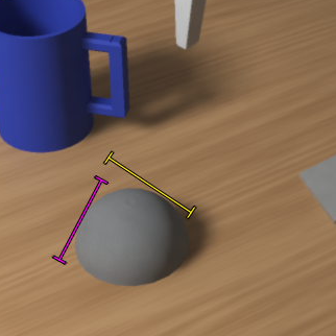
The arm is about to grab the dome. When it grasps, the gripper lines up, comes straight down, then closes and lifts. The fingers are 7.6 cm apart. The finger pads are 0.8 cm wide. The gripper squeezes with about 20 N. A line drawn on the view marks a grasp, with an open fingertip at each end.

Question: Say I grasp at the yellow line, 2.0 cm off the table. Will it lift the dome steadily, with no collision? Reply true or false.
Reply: false
